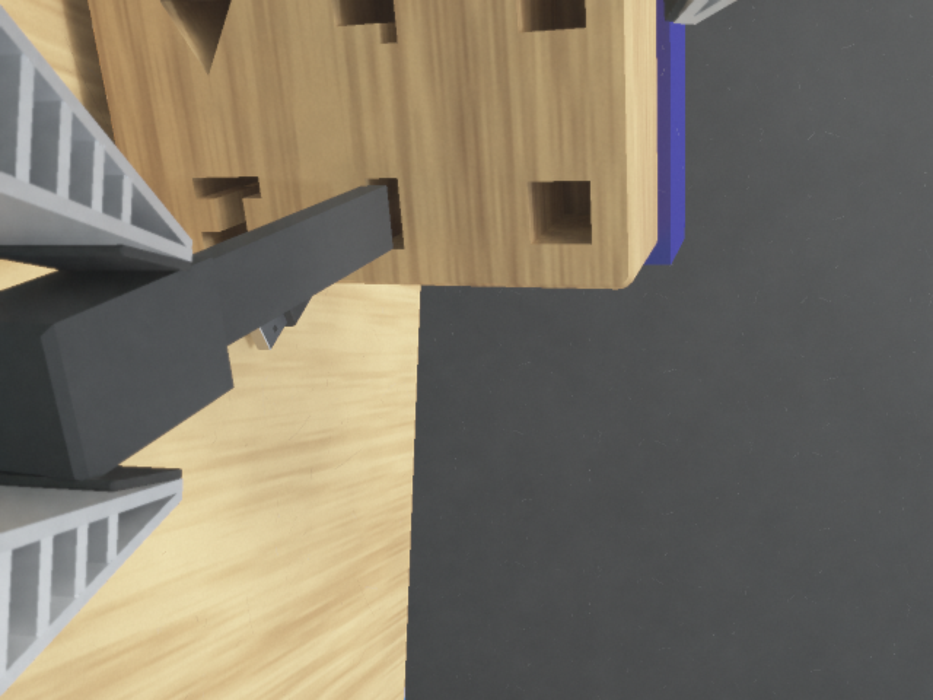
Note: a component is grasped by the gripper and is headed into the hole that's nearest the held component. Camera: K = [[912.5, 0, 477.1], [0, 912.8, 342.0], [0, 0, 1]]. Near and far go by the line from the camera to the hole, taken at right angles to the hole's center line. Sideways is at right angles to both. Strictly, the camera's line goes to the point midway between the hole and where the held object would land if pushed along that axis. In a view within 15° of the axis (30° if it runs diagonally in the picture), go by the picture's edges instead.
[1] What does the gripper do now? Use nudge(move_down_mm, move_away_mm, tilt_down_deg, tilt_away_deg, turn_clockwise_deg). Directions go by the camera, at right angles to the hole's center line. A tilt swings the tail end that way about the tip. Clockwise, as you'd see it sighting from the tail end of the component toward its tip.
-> nudge(0.1, -0.2, 0, 0, 0)
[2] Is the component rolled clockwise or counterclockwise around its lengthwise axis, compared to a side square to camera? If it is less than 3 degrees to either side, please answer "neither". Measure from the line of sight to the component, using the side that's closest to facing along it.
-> Clockwise
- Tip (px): [377, 217]
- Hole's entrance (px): [384, 214]
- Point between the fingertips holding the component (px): [121, 367]
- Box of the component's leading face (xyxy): [361, 185, 393, 248]
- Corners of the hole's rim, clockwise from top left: [364, 178], [397, 177], [404, 249], [372, 249]
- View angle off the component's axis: 27.7 degrees
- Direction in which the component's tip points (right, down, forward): [0.32, -0.33, 0.89]
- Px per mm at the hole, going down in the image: 5.1
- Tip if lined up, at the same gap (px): [378, 217]
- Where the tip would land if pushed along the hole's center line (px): [383, 214]
